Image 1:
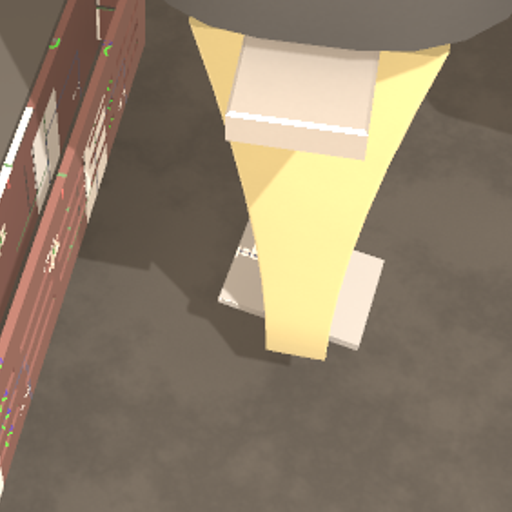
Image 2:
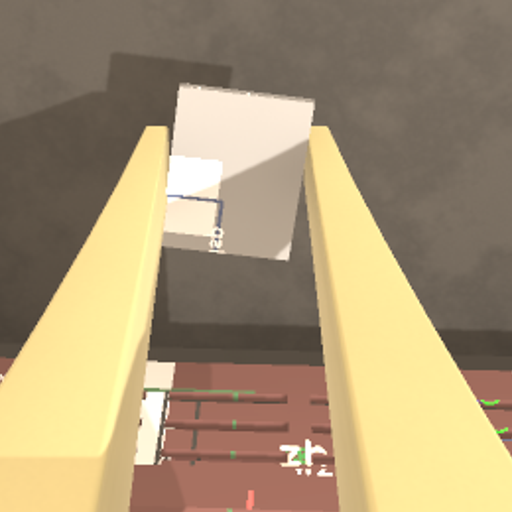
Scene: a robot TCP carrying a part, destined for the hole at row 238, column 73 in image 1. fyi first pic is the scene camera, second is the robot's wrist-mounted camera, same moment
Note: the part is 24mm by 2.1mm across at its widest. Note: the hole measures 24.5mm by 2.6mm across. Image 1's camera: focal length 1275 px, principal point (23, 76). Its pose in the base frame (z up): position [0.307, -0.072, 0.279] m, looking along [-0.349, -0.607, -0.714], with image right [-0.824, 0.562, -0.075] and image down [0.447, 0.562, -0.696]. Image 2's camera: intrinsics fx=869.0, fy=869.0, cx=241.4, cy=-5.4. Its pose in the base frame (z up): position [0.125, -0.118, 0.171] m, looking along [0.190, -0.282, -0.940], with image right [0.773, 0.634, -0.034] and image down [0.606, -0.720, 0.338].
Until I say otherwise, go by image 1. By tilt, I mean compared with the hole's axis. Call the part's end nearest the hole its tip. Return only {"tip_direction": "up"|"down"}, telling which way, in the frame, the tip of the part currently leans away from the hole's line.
{"tip_direction": "up"}
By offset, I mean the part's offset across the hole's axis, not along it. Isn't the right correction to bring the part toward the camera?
No
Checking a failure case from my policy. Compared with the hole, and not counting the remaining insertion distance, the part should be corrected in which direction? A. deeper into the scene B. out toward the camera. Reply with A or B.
A
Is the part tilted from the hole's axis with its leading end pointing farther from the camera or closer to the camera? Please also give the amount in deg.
1° farther
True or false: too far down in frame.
False
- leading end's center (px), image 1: (234, 258)
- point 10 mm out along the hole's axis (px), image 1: (113, 246)
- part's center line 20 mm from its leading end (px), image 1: (318, 286)
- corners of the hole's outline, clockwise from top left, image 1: (85, 196), (86, 203), (60, 282), (59, 276)
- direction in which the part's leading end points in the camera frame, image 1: [-0.92, -0.29, 0.28]
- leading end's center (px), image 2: (224, 250)
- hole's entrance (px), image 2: (228, 397)
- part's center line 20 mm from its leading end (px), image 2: (238, 154)
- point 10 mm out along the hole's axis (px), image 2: (227, 358)
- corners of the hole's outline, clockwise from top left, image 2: (169, 391), (287, 394), (287, 404), (168, 400)
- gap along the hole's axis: 38.7 mm
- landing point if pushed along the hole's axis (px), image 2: (225, 412)
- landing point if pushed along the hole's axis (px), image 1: (73, 227)
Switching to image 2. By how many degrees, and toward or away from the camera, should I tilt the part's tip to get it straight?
3 degrees, away from the camera.
